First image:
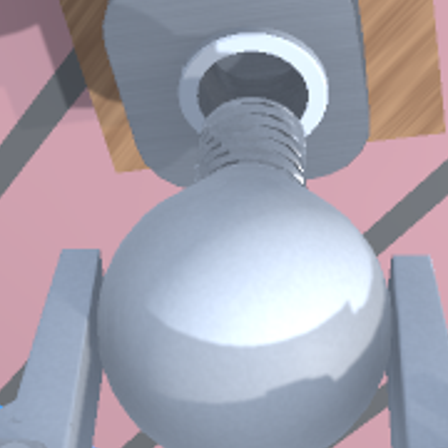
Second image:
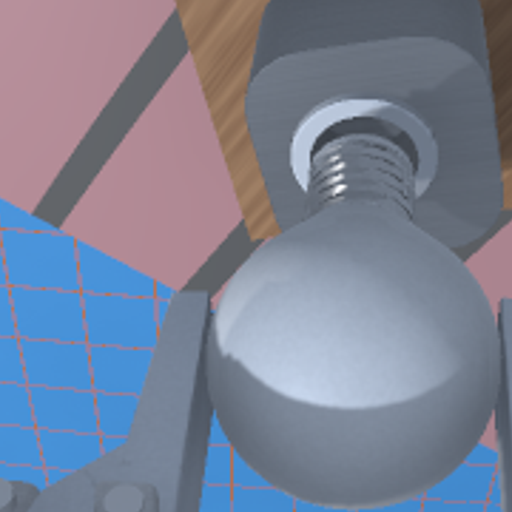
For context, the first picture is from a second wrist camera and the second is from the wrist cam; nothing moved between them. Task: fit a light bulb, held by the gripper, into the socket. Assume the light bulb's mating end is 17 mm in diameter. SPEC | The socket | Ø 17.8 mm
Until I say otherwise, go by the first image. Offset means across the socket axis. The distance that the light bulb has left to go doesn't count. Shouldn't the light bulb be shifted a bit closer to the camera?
Yes

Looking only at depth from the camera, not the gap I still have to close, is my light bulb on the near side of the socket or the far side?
It's on the far side.

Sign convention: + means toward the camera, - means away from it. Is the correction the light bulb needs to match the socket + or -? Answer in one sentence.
The correction is +.
